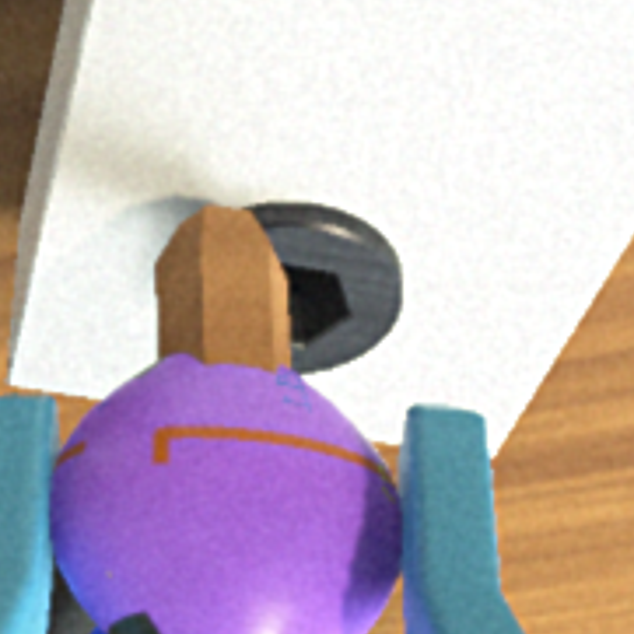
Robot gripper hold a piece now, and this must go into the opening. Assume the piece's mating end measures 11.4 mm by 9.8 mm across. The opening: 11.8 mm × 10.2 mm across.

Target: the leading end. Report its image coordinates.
(219, 229)
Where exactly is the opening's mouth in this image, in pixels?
(287, 306)
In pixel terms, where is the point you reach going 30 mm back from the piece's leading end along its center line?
(229, 541)
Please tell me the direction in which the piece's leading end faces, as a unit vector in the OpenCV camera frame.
[-0.03, -0.90, 0.44]
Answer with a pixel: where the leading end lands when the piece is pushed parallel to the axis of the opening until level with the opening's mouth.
(219, 225)
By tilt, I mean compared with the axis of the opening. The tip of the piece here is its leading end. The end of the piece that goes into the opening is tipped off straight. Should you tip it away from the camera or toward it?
away
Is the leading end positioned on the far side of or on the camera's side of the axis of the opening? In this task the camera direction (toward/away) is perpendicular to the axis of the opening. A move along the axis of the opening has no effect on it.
camera's side
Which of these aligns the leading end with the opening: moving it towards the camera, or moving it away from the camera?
away
